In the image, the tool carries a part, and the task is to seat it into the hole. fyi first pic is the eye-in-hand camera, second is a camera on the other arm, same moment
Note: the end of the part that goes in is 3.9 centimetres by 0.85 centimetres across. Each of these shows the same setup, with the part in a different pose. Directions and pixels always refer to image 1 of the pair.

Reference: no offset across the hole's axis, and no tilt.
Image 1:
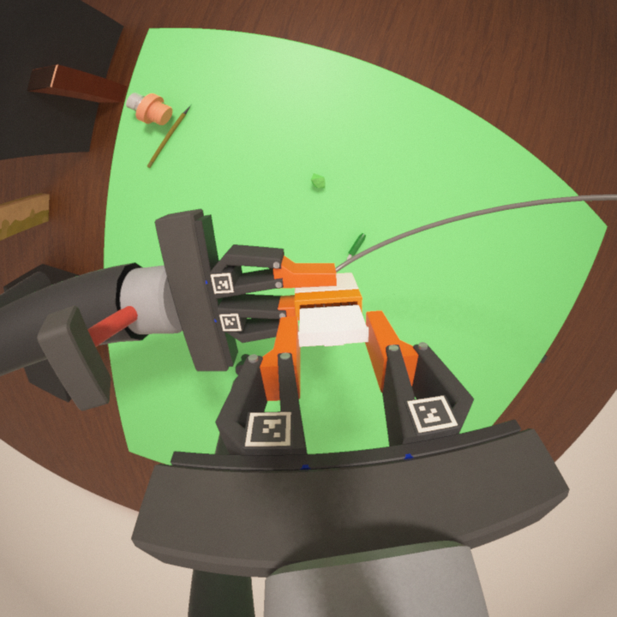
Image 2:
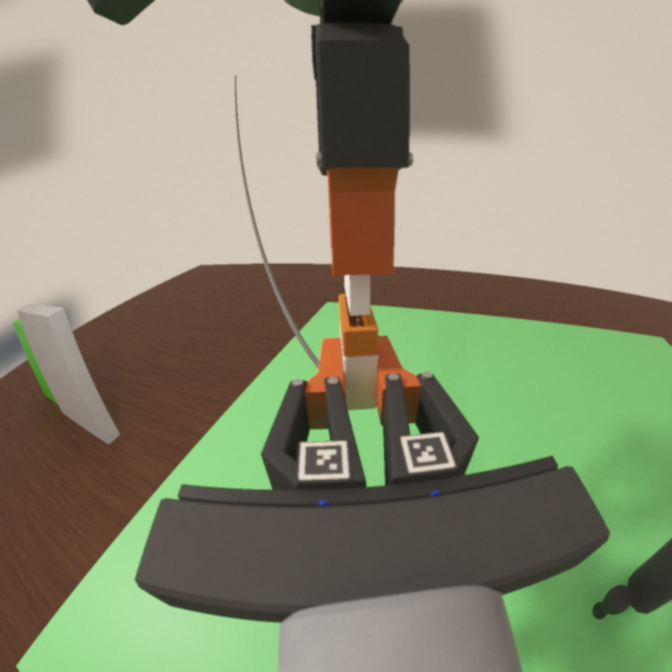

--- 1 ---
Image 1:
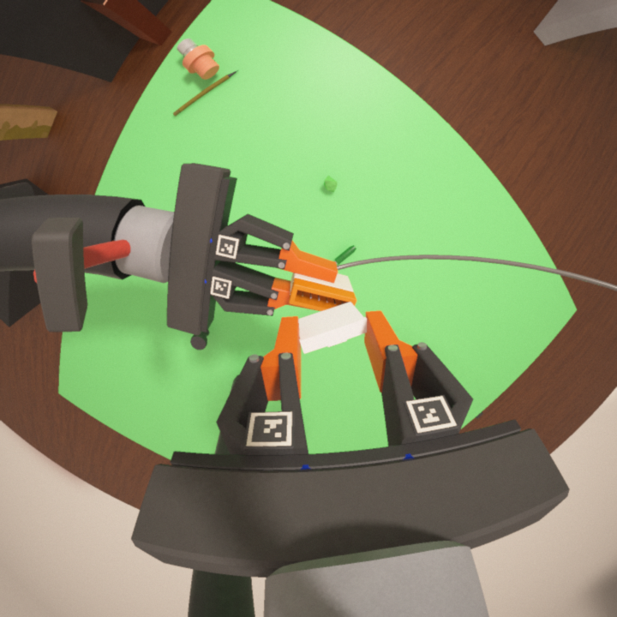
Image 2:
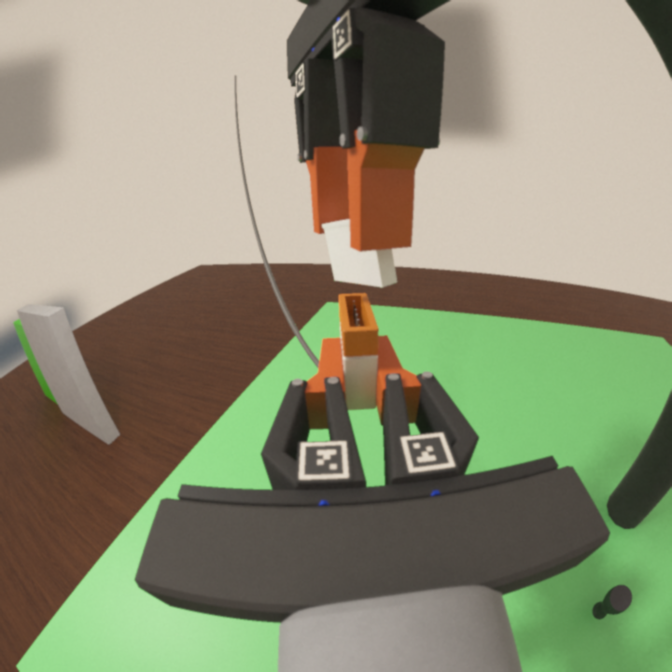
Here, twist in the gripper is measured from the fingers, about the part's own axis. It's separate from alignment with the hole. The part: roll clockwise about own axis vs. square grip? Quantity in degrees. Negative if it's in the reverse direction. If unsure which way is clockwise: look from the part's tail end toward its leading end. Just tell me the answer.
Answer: -12

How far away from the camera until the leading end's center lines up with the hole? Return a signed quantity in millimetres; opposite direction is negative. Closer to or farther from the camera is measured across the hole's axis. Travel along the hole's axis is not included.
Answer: -4

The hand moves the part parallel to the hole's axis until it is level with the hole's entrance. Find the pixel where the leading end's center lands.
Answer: [323, 306]

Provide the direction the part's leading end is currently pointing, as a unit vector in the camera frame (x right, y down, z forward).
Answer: [-0.16, -0.36, 0.92]

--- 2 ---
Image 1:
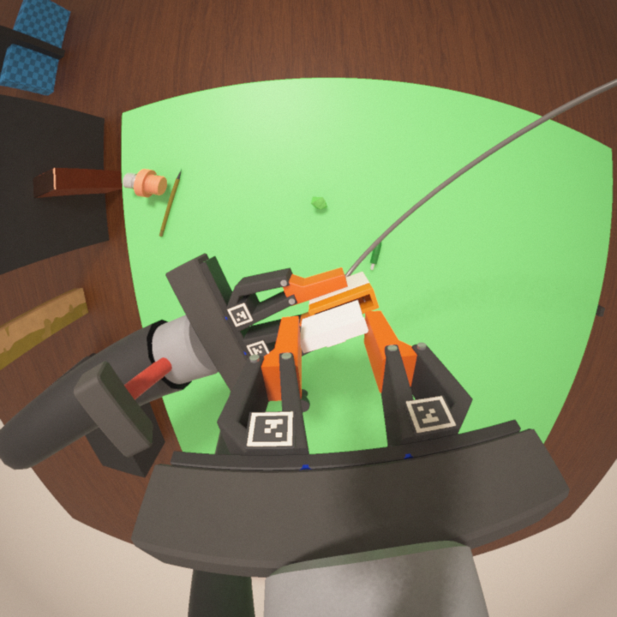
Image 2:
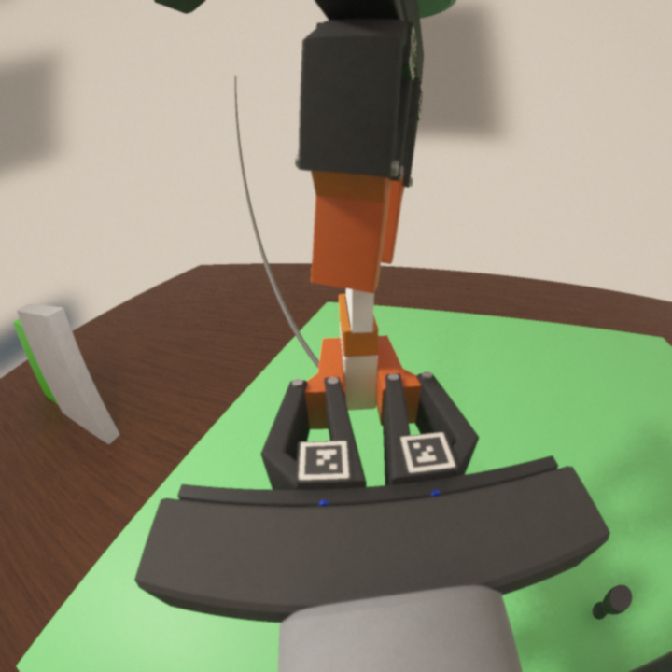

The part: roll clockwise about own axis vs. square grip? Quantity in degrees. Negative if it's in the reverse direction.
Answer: -18

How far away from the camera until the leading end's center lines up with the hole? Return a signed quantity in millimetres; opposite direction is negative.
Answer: -2

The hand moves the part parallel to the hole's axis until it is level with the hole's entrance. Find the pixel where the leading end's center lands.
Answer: [331, 314]

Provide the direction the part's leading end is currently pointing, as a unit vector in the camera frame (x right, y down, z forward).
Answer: [0.05, -0.39, 0.92]

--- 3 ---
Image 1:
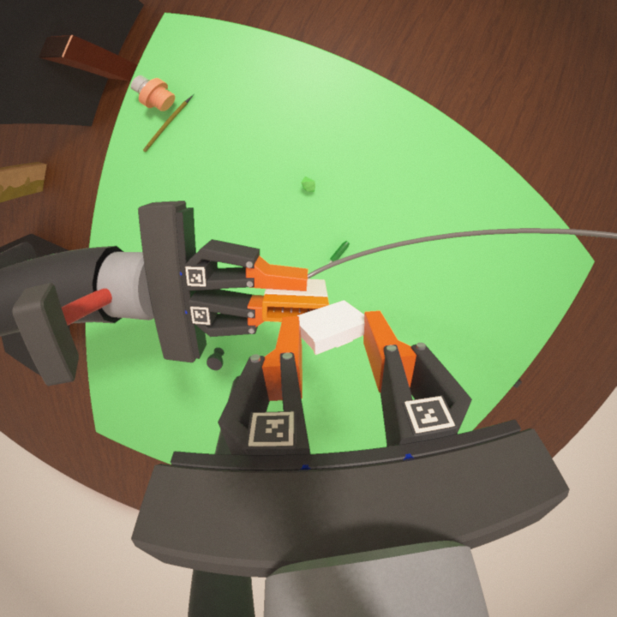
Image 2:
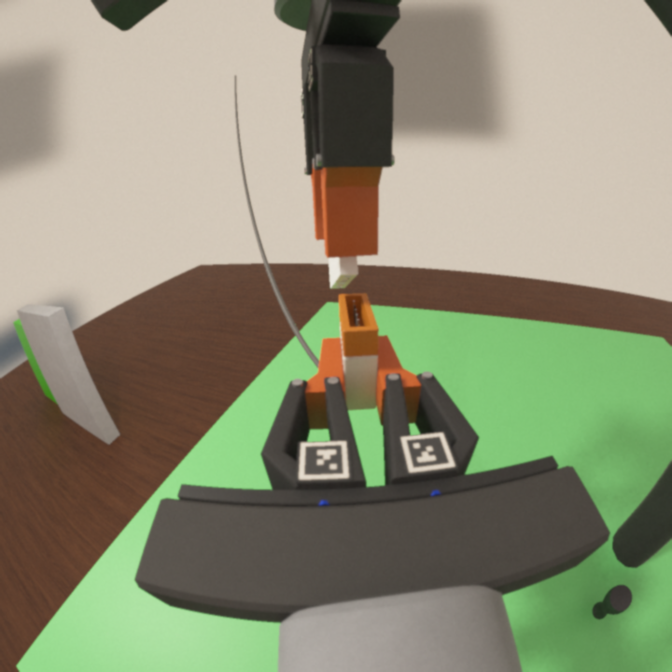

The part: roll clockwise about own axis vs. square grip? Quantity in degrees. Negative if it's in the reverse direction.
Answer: +1

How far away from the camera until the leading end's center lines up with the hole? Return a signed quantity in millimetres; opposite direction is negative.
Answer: +4

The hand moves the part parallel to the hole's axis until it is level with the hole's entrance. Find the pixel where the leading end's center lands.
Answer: [318, 307]

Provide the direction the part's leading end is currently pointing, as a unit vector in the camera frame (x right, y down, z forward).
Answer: [-0.48, -0.43, 0.76]

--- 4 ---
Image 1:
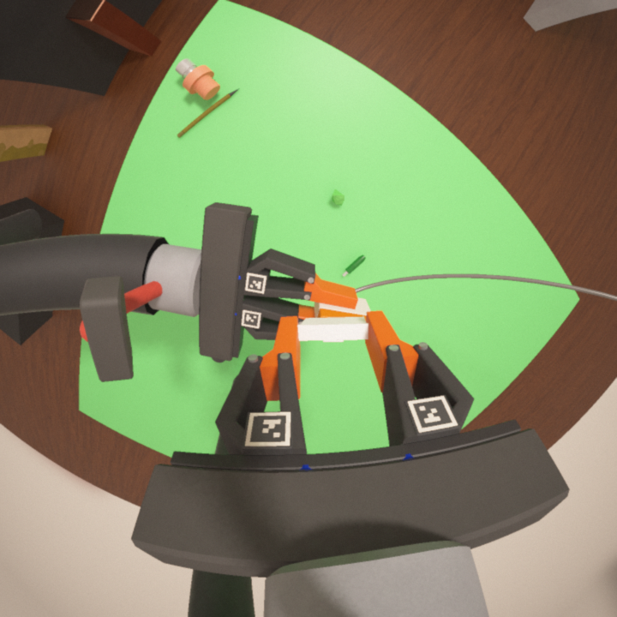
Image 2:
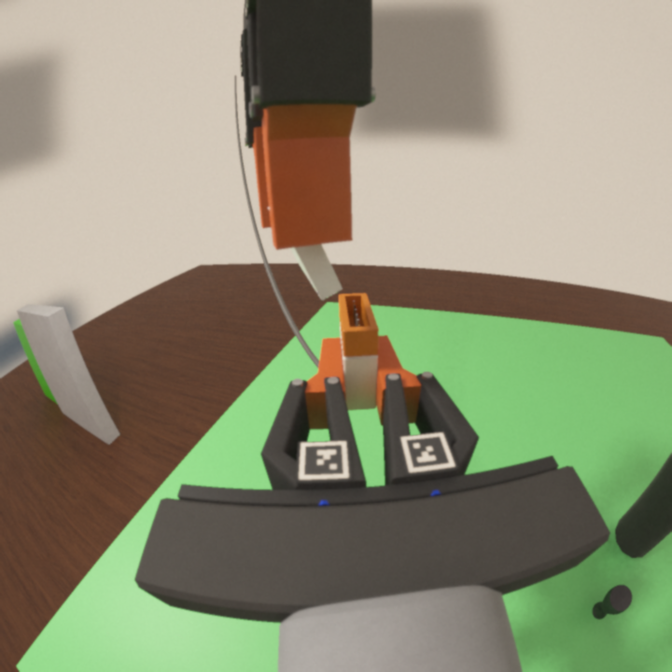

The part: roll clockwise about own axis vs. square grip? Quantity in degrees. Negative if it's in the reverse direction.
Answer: +1

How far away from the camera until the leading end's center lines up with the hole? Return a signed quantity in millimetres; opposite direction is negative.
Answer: +23

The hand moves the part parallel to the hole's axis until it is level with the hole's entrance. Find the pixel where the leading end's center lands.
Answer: [331, 306]

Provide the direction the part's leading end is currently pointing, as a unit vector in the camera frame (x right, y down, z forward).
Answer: [0.13, -0.12, 0.98]
